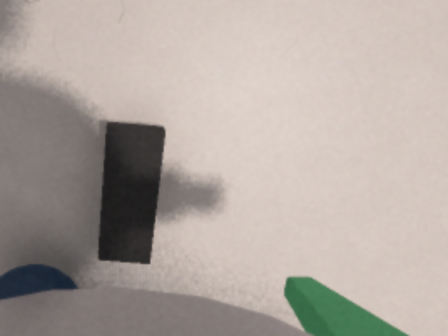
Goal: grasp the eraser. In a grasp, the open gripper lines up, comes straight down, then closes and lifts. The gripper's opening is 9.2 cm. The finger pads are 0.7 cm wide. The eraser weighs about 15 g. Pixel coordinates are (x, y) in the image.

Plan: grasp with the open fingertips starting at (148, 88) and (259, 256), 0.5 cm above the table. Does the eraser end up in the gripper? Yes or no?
No
